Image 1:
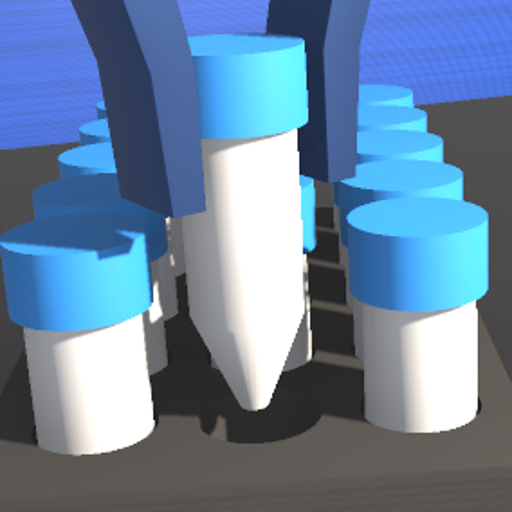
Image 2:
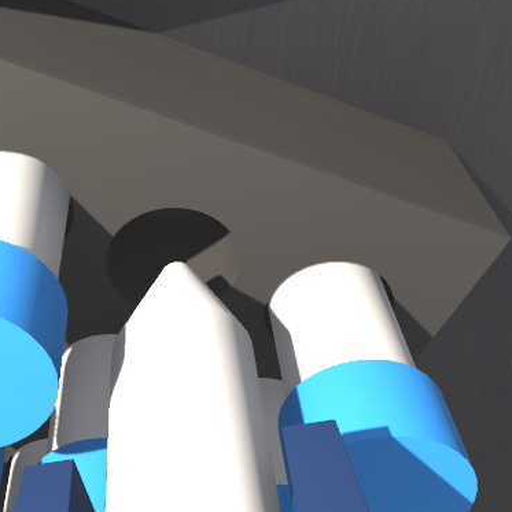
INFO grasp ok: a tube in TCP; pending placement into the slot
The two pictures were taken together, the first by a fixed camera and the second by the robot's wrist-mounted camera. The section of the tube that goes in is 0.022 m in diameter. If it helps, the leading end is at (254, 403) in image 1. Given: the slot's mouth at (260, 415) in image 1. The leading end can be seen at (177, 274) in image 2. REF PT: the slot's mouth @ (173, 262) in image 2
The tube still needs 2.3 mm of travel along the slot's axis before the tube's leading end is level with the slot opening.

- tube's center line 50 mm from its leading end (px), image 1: (237, 153)
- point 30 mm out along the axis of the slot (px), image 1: (250, 269)
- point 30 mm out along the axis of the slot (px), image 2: (179, 393)
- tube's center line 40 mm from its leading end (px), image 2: (189, 468)
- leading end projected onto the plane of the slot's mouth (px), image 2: (177, 265)
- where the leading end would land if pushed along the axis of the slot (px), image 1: (255, 414)

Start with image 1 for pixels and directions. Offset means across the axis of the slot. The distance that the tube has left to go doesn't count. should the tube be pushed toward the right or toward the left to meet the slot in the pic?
toward the right

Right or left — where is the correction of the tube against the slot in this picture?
Right

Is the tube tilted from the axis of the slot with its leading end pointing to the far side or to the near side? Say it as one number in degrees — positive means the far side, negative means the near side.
0
